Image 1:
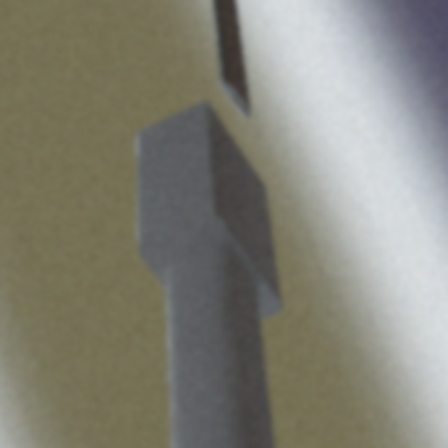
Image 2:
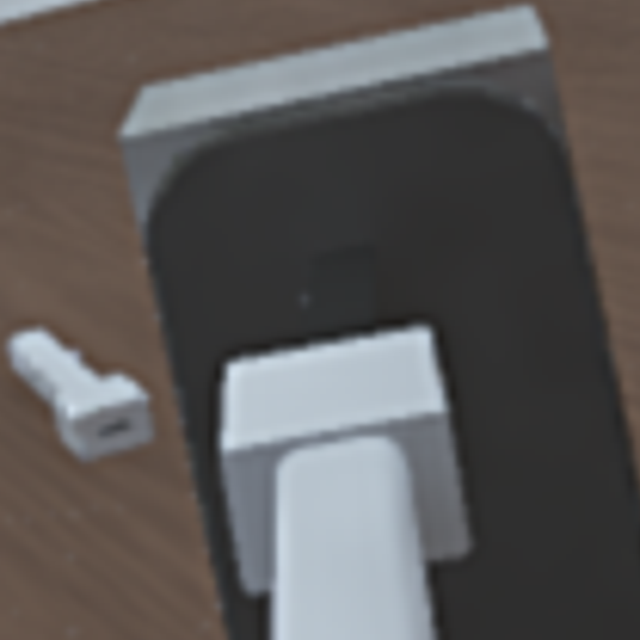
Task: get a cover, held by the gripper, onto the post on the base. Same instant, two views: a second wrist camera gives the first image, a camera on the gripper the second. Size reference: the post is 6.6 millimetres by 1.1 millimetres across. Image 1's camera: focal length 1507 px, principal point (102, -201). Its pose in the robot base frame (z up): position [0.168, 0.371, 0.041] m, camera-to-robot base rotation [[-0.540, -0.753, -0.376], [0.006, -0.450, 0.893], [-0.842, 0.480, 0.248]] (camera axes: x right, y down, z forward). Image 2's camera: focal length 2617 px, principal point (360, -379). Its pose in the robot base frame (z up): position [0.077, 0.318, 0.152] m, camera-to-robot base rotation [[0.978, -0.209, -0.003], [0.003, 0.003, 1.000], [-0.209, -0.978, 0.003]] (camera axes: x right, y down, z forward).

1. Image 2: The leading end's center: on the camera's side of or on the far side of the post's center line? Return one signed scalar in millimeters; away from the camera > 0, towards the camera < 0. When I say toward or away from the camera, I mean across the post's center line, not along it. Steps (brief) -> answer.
Image 2: leading end at (338, 409), post at (335, 435)
Image 1: leading end at (201, 160), post at (236, 100)
Let g be the gap along the axis, d the offset away from image 2's camera, and s the offset to the right in image 2
s ≈ 0.2 mm
In image 2 it looks -1.9 mm out along the axis: 0.29 g + 0.96 d = -1.9
In image 1 it looks 6.5 mm out along the axis: 0.62 g - 0.15 d - 0.77 s = 6.5
Solving: g = 9.6 mm, d = -4.9 mm
Answer: -4.9

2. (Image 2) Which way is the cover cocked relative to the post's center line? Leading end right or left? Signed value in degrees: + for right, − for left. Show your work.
Leading end at (338, 409)
30 mm back along its center line: (350, 557)
If it were straight, that would be at (332, 553)
The difference has a component of 17.3 px right
At about 16.15 px/mm, that's 17.3 / 16.15 = 1.1 mm
Its back end leans asin(1.1 / 30) = 2° that way, so its leading end points left
Answer: -2
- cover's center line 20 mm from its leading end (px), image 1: (211, 280)
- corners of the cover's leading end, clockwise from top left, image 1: (134, 131), (206, 97), (268, 188), (197, 220)
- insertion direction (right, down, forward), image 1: [0.01, -0.45, 0.89]
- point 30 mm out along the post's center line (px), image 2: (329, 576)
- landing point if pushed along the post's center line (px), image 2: (339, 372)
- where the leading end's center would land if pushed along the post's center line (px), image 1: (197, 109)

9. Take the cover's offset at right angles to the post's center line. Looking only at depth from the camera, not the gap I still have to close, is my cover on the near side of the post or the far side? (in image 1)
It's on the far side.

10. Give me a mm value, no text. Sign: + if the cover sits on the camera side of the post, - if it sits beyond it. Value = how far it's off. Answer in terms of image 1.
-0.8

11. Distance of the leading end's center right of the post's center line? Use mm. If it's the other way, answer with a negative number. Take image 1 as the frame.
-4.8

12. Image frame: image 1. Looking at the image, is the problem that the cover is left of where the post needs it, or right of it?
It's left of it.
